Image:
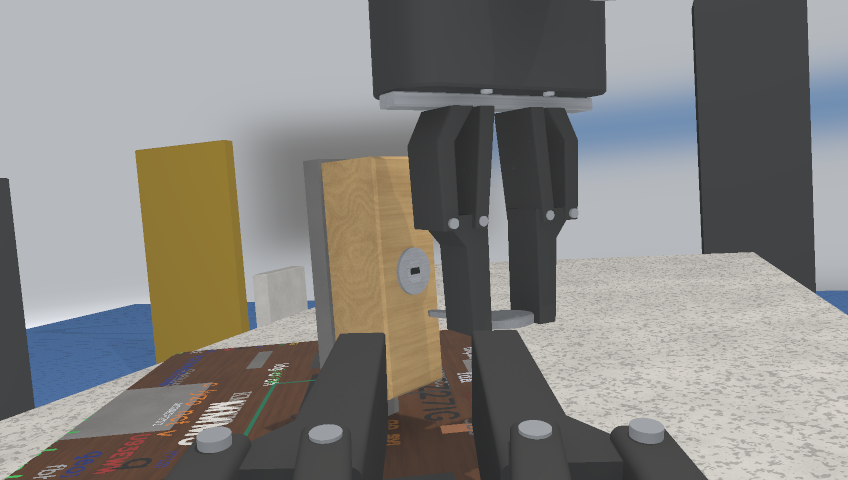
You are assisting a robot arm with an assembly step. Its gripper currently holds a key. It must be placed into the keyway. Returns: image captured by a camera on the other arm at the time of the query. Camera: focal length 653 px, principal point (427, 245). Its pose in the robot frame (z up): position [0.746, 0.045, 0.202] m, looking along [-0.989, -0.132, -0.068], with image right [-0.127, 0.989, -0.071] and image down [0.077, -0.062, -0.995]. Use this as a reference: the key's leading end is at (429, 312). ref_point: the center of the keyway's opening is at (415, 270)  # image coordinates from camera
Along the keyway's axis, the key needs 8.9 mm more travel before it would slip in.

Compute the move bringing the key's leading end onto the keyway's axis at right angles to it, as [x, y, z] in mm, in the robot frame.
[-1.1, 0.7, 21.3]
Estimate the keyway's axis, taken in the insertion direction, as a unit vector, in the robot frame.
[-0.54, -0.84, 0.00]
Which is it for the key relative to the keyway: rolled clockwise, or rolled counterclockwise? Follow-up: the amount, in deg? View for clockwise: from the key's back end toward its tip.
Hard to tell from this view: somewhere between 19° clockwise and 9° counterclockwise. A closer look or another angle would help.
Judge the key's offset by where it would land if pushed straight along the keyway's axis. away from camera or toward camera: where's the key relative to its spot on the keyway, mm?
away from camera, 3 mm
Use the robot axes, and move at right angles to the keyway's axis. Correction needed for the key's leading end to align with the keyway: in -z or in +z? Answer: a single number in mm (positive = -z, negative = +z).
-21
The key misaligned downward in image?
Yes
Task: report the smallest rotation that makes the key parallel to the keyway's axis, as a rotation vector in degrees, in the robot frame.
[0, 0, 3]
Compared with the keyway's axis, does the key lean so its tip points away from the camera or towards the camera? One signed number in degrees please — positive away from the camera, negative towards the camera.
3
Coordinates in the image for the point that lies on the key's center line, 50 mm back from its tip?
(509, 319)
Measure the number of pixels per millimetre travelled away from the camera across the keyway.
1.3
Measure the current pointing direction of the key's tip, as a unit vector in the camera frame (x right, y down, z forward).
[-0.73, 0.01, 0.68]
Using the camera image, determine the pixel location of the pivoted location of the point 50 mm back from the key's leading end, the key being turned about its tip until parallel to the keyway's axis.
(512, 318)
